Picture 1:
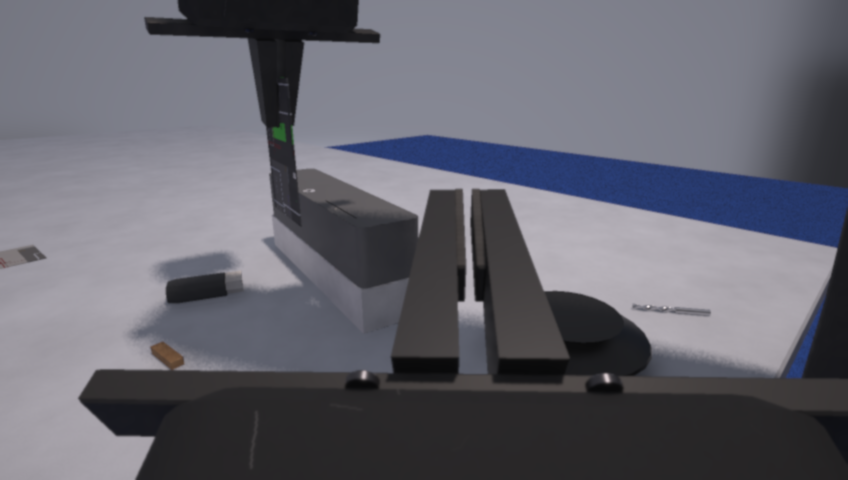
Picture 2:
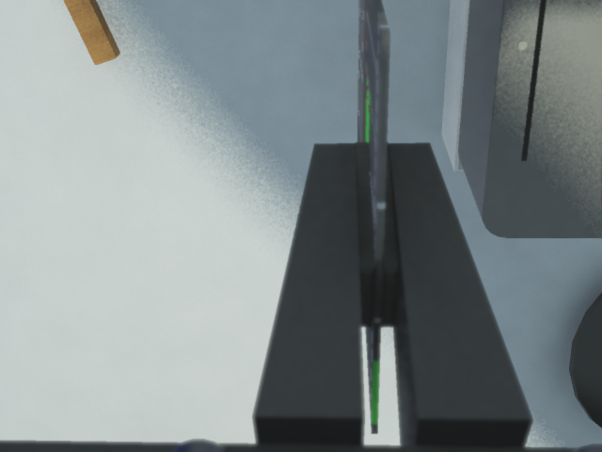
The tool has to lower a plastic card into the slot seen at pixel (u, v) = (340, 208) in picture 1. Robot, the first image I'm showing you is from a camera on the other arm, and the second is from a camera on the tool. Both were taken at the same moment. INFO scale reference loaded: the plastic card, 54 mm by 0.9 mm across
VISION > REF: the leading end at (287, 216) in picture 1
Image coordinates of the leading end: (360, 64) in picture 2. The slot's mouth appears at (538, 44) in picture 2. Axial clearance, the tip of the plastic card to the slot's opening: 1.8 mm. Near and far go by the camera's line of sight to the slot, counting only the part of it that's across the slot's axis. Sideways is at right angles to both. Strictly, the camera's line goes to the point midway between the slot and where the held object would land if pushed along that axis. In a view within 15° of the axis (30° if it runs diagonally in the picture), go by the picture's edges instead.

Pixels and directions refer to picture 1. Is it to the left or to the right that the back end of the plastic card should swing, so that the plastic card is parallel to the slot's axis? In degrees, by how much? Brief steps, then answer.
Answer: Leading end at (287, 216)
50 mm back along its center line: (279, 138)
If it were straight, that would be at (279, 138)
The difference has a component of 0.0 px to the right
At about 1.68 px/mm, that's 0.0 / 1.68 = 0.0 mm
Its back end leans asin(0.0 / 50) = 0° that way
So: 0°

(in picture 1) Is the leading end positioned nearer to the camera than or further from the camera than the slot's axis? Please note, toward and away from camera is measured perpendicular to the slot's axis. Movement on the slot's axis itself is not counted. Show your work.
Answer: Picture 1: leading end at (287, 216), slot at (340, 208)
Picture 2: leading end at (360, 64), slot at (538, 44)
Let g be the gap along the axis, d the offset away from picture 1's camera, and s the offset to the right in picture 1
s ≈ -35.3 mm
In picture 1 it looks -3.1 mm out along the axis: 0.96 g + 0.27 d + 0.01 s = -3.1
In picture 2 it looks -29.3 mm across the axis (right is positive): 0.91 d + 0.42 s = -29.3
Solving: g = 1.6 mm, d = -15.9 mm
So: nearer

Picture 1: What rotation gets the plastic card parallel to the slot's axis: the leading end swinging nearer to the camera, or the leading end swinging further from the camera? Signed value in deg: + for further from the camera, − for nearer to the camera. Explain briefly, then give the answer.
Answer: If it were straight, the plastic card would be seen about 74° from end-on
It's seen about 74° from end-on
Its back end leans 74 - 74 = 0°
So: 0

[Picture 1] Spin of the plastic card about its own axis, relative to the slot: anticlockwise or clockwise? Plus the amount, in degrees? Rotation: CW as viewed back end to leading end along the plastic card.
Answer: 0°

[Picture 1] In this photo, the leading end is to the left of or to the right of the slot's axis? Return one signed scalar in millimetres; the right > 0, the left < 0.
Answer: -35.3

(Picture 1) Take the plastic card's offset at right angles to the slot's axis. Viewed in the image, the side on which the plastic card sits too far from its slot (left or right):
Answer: Left
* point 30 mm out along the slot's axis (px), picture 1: (337, 166)
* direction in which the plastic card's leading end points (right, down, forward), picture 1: [0.00, 0.94, 0.34]
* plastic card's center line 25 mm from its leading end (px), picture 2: (363, 100)
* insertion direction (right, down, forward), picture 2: [0.04, -0.46, 0.89]
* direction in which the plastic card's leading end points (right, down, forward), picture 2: [0.04, -0.46, 0.89]
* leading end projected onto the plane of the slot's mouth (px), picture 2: (360, 62)
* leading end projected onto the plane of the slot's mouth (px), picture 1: (287, 218)

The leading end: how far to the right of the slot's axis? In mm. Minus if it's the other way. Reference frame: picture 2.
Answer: -35.4

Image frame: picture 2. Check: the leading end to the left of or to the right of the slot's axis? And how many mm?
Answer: 35.4 mm left
